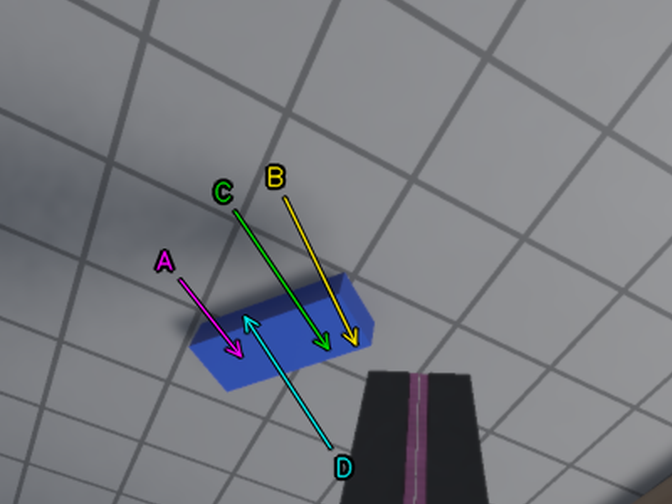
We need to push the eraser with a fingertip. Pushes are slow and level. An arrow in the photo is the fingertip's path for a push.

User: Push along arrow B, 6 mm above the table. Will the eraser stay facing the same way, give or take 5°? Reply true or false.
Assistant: false
